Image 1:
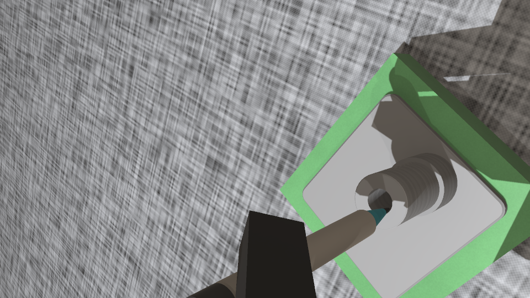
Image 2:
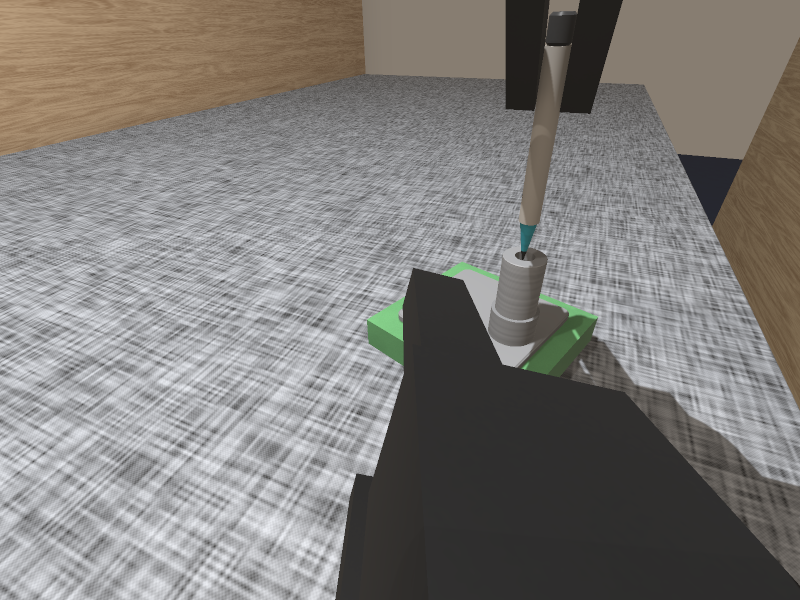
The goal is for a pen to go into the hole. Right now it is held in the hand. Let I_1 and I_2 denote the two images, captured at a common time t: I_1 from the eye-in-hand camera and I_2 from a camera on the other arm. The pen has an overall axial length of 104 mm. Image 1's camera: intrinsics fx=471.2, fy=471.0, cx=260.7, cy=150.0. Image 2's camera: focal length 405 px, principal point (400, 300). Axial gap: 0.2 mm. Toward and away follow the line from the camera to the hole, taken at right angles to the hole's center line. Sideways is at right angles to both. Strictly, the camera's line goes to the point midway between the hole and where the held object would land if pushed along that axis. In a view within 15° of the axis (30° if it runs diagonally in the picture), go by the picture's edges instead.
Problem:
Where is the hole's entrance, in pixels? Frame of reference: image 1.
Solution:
(379, 201)

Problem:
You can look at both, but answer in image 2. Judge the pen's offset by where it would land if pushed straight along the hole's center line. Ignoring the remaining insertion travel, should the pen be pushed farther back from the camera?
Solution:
Yes.

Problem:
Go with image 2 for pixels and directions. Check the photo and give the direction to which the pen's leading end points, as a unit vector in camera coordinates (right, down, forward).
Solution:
[0.03, 0.81, 0.59]

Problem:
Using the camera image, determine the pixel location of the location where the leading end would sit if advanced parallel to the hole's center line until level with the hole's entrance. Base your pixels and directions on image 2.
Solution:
(522, 259)

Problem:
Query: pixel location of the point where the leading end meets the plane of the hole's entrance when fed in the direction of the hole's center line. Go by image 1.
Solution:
(388, 208)

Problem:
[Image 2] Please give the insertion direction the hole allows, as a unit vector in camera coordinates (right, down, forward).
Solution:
[0.01, 0.82, 0.57]

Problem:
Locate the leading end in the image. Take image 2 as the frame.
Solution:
(522, 259)

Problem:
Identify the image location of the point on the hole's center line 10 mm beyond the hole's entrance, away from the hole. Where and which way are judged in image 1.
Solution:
(367, 206)

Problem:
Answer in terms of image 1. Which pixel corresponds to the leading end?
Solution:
(388, 208)

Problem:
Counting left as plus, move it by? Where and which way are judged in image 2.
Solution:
-1.0 mm

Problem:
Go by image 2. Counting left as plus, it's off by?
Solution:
1.0 mm

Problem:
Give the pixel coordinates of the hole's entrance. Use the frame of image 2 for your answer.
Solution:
(525, 256)

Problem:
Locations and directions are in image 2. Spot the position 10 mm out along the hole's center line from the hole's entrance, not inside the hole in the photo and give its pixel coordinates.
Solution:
(528, 238)

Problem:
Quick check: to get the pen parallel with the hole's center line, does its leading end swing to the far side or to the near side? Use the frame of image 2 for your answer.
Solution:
near side

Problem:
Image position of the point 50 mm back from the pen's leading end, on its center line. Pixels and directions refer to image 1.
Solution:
(321, 246)

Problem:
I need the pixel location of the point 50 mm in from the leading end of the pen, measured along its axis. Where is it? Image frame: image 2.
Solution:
(538, 161)

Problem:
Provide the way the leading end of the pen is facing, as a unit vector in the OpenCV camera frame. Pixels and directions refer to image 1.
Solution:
[0.62, -0.14, 0.77]

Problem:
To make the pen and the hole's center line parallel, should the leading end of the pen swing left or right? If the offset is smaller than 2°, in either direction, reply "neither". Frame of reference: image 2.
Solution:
neither

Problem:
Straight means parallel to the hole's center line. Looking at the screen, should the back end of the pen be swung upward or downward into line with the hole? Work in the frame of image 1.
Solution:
upward

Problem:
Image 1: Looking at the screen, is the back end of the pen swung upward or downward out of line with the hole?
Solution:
downward
